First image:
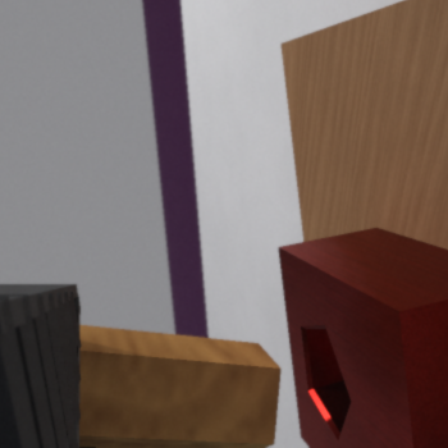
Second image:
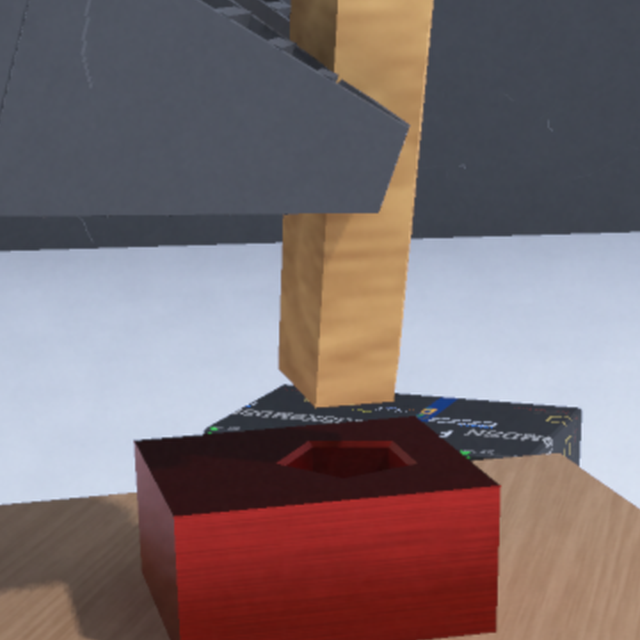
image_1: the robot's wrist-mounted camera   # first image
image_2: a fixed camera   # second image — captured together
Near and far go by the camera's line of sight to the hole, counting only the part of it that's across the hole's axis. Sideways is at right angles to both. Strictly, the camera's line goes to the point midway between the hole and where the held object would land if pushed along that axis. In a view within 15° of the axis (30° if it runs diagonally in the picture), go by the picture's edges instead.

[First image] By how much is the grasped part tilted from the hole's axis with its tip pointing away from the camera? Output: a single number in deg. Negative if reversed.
10
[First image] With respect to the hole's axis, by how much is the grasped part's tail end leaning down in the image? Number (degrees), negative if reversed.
-17
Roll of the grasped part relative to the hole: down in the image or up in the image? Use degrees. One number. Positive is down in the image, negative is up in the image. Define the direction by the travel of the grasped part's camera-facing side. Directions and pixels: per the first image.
20
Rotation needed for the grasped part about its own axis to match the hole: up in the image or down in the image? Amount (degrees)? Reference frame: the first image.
up, 20 degrees
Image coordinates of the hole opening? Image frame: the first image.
[323, 376]
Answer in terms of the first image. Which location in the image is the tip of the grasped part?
[259, 399]
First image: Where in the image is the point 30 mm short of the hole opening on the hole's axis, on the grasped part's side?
[133, 428]
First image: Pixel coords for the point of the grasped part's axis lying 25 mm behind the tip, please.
[93, 388]
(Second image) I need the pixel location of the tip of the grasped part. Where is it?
[343, 374]
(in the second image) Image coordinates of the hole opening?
[347, 456]
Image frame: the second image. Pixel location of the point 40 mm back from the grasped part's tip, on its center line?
[363, 76]
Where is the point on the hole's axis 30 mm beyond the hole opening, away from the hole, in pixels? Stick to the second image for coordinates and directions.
[345, 227]
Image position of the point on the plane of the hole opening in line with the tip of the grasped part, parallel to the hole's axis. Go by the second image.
[343, 455]
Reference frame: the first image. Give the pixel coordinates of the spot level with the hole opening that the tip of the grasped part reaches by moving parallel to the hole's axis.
[324, 381]
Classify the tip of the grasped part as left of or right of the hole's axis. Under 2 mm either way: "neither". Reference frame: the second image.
neither
